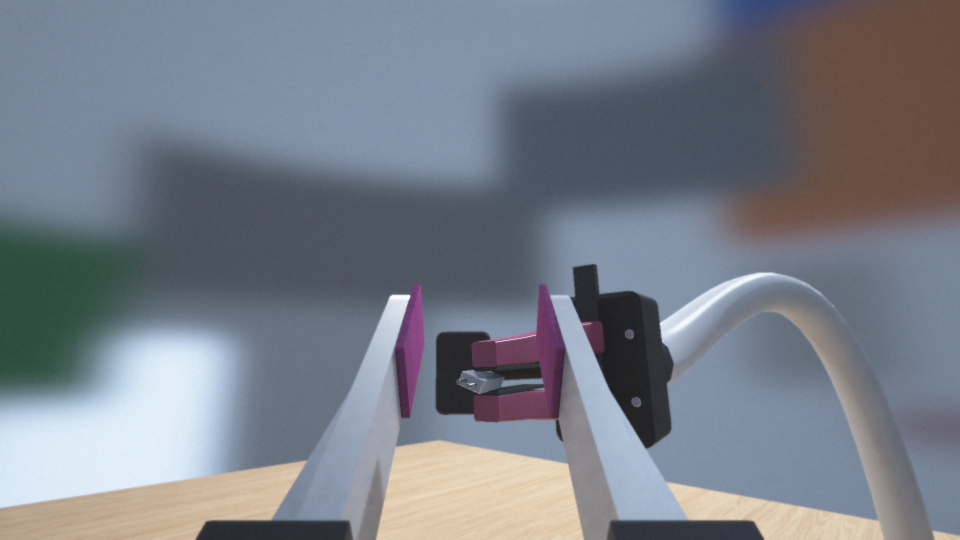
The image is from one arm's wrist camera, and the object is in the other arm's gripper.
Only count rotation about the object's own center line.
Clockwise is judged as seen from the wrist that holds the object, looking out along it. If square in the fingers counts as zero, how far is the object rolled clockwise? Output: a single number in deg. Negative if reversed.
-23.5
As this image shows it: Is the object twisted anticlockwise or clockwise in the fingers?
clockwise
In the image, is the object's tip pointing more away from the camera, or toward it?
toward
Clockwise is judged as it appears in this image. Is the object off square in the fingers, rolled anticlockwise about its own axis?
no
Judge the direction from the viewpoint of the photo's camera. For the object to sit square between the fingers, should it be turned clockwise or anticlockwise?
anticlockwise
